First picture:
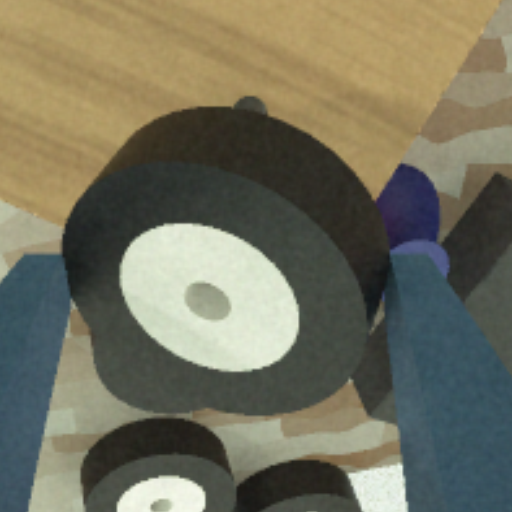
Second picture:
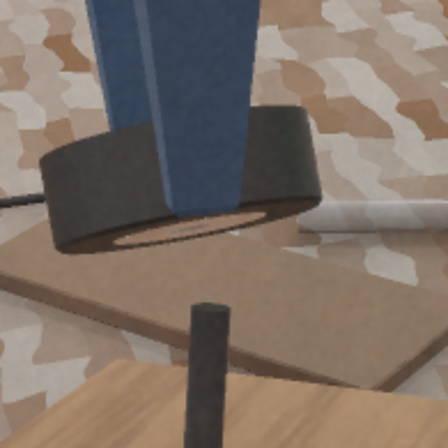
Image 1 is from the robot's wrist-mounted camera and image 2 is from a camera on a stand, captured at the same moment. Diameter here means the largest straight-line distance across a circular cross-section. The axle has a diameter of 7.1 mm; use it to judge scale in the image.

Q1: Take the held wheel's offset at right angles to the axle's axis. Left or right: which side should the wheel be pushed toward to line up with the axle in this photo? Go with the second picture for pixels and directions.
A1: right
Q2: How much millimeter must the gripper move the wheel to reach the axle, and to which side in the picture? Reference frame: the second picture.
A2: 4.6 mm to the right
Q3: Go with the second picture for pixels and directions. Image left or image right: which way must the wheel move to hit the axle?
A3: Image right
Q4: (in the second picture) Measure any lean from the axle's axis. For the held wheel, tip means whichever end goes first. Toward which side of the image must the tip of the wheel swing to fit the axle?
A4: Left
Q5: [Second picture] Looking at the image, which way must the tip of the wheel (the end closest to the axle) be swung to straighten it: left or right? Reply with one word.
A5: left
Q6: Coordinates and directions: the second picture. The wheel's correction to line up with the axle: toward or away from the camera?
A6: Away
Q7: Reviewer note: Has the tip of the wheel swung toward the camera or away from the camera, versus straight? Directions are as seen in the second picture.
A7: The tip has swung 15.4° toward the camera.
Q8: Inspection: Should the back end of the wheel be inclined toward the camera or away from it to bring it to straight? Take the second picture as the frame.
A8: The back end should be inclined 15.4° toward the camera.
